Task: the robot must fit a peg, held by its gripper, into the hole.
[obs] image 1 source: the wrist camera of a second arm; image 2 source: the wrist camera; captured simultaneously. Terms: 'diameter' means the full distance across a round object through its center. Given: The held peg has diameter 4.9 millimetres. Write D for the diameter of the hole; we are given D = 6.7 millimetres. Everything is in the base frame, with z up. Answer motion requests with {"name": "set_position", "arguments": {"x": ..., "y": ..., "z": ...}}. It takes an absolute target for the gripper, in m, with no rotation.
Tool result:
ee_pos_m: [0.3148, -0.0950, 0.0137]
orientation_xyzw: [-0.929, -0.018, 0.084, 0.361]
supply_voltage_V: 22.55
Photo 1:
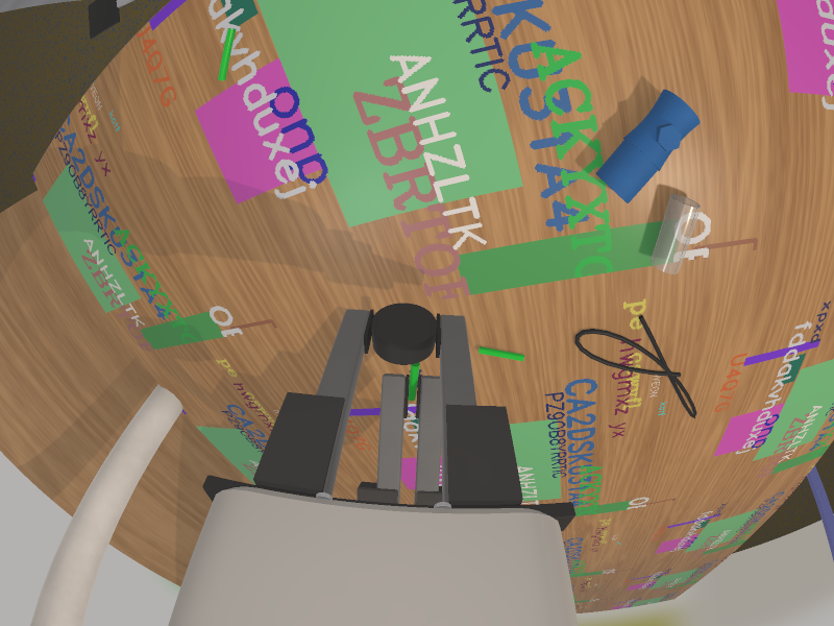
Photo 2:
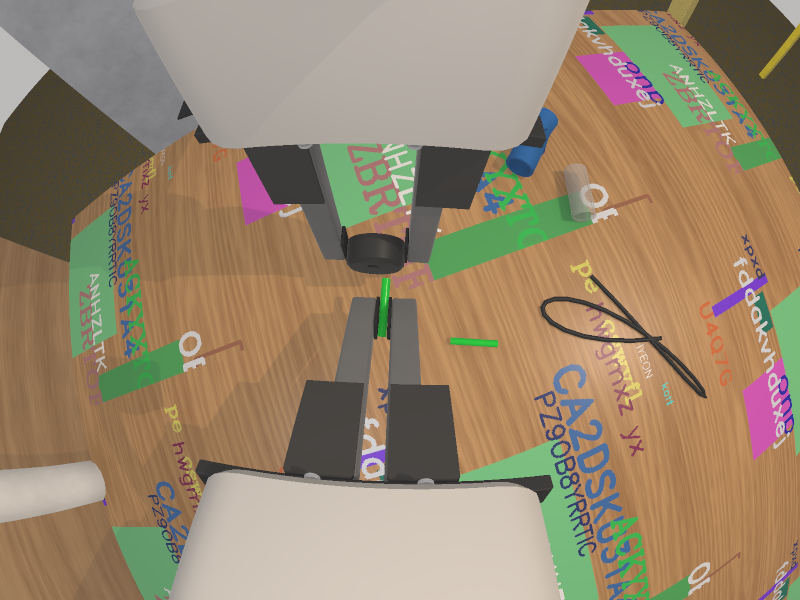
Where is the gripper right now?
[0.3148, -0.0950, 0.0137]
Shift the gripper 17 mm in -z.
{"name": "set_position", "arguments": {"x": 0.3148, "y": -0.0950, "z": -0.0033}}
